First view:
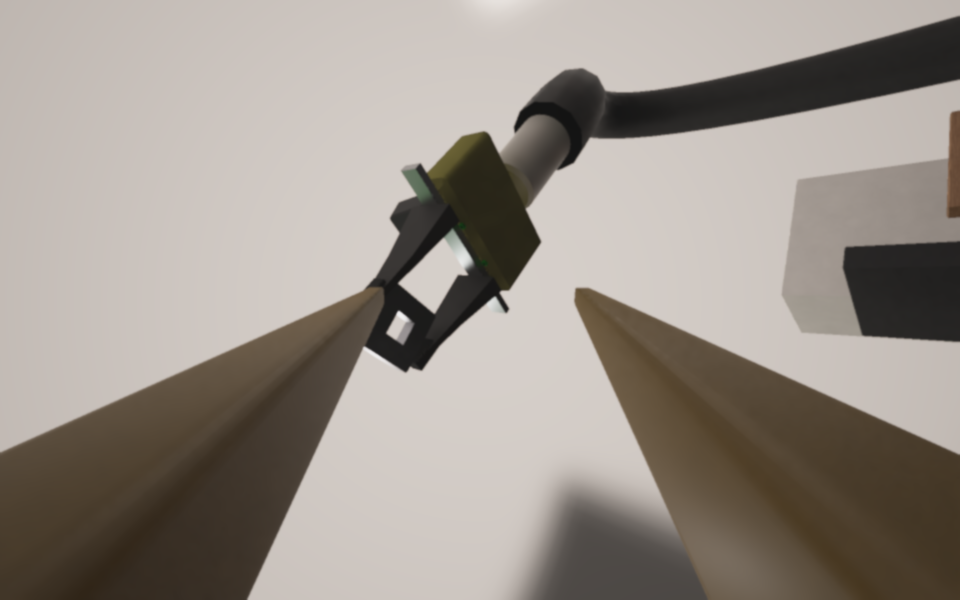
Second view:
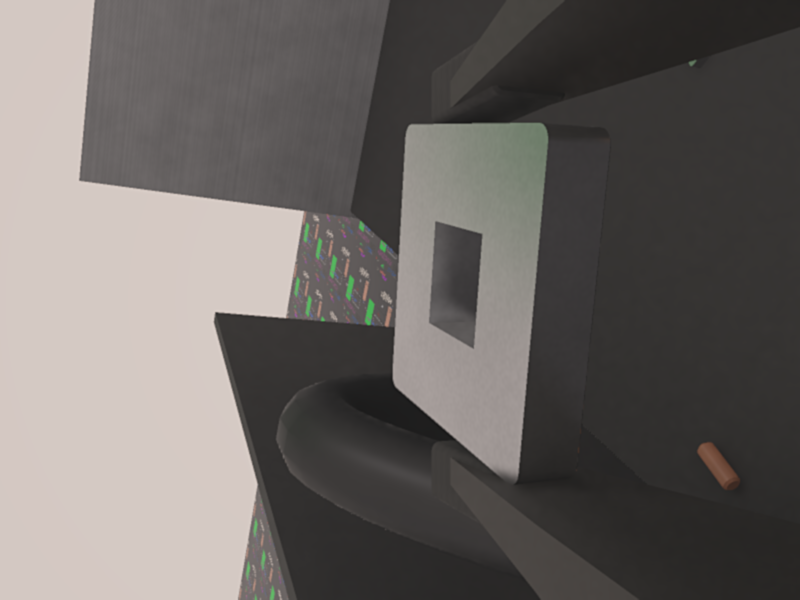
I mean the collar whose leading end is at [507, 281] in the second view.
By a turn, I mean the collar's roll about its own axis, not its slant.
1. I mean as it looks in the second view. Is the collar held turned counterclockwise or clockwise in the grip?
Clockwise

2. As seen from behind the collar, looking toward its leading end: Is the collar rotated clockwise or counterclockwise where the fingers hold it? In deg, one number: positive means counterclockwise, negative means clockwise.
-12

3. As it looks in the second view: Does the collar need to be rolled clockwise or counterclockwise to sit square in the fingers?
Counterclockwise
